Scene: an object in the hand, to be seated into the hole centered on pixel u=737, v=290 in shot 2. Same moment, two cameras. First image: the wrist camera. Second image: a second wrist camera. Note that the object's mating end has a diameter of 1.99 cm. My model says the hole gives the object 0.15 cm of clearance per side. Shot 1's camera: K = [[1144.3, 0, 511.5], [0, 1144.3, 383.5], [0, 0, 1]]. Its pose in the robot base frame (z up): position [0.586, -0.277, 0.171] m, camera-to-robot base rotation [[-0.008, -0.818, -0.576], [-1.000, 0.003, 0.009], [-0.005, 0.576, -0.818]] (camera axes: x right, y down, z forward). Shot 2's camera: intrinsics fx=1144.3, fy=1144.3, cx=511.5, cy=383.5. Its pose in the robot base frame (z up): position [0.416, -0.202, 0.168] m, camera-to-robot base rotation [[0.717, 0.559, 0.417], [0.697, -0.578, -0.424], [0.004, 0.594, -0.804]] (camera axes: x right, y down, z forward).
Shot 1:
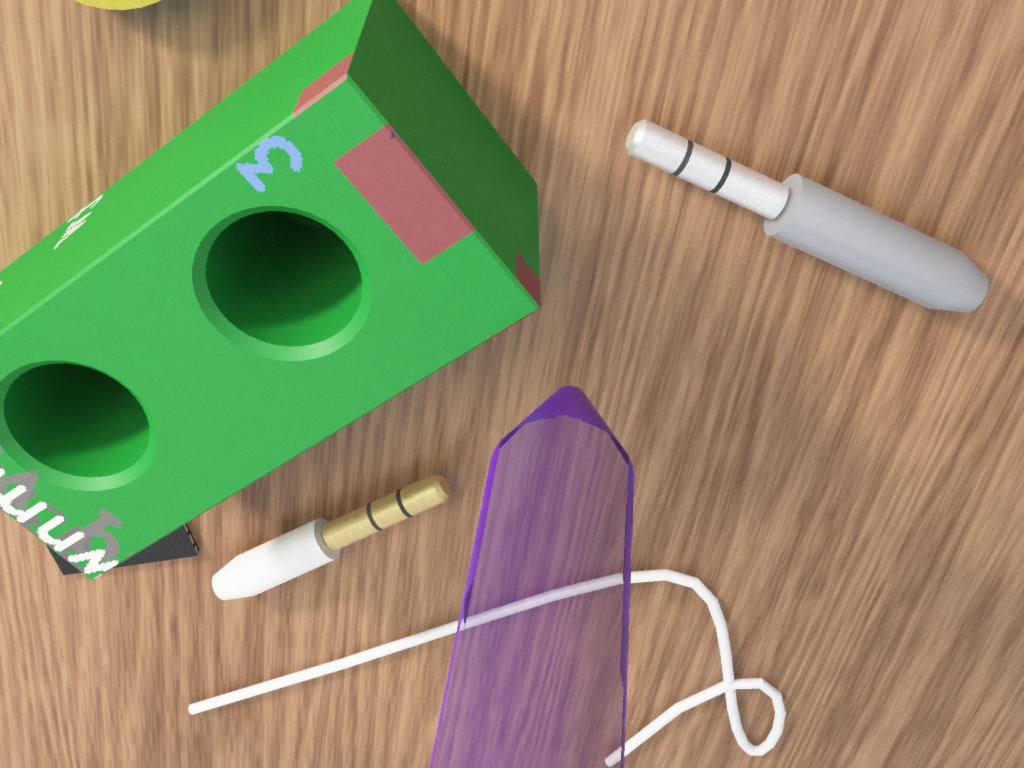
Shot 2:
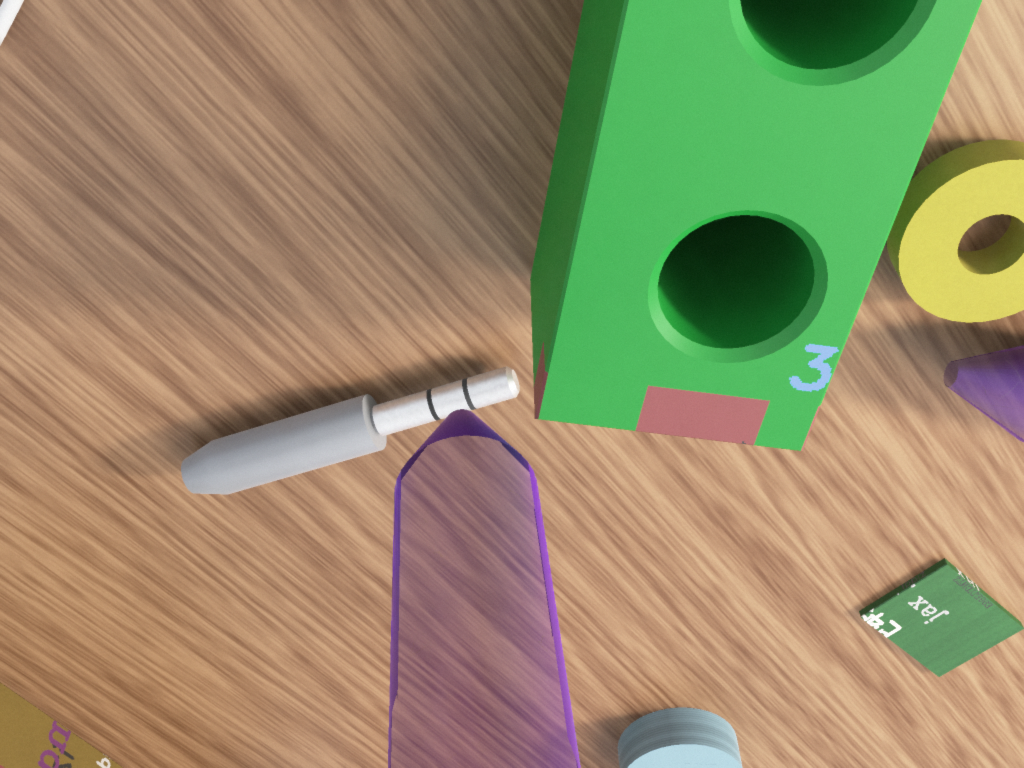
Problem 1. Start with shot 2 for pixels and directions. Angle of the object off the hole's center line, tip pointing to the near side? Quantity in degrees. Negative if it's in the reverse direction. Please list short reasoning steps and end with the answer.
Tip at (461, 422)
50 mm back along its center line: (477, 666)
If it were straight, that would be at (448, 691)
The difference has a component of 19.8 px to the near side
At about 5.78 px/mm, that's 19.8 / 5.78 = 3.4 mm
Its tail end leans asin(3.4 / 50) = 4° that way, so its tip points to the far side
=> -4
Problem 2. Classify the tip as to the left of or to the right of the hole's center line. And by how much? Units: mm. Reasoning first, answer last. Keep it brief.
Tip at (461, 422), hole at (737, 290)
Gap along the axis ≈ 6.6 mm
Pushed straight in, it lands at (463, 396)
Its miss has a component of 284.1 px left
Scale that way ≈ 6.65 px/mm
Offset = 284.1 / 6.65 = 42.7 mm
=> 42.7 mm left
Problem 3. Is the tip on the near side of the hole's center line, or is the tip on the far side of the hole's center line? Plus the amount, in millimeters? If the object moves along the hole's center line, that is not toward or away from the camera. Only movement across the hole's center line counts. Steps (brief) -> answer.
Shot 2: tip at (461, 422), hole at (737, 290)
Shot 1: tip at (570, 399), hole at (282, 286)
Let g be the gap along the axis, d the offset away from shot 2's camera, and s the offset to the right in shot 2
s ≈ -42.7 mm
In shot 2 it looks 6.7 mm out along the axis: 0.55 g + 0.81 d + 0.19 s = 6.7
In shot 1 it looks 2.1 mm out along the axis: 0.53 g - 0.81 d - 0.23 s = 2.1
Solving: g = 6.6 mm, d = 13.8 mm
=> 13.8 mm to the far side
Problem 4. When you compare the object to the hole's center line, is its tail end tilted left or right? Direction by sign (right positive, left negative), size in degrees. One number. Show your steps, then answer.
Tip at (461, 422)
50 mm back along its center line: (477, 666)
If it were straight, that would be at (448, 691)
The difference has a component of 33.9 px right
At about 8.63 px/mm, that's 33.9 / 8.63 = 3.9 mm
Its tail end leans asin(3.9 / 50) = 4° that way, so its tip points left
=> 4
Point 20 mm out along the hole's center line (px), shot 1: (256, 363)
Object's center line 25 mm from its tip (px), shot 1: (557, 511)
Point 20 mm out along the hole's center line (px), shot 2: (762, 370)
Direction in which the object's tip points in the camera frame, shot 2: [-0.07, -0.53, 0.85]
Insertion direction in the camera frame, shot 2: [0.00, -0.59, 0.80]
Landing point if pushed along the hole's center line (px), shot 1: (568, 373)
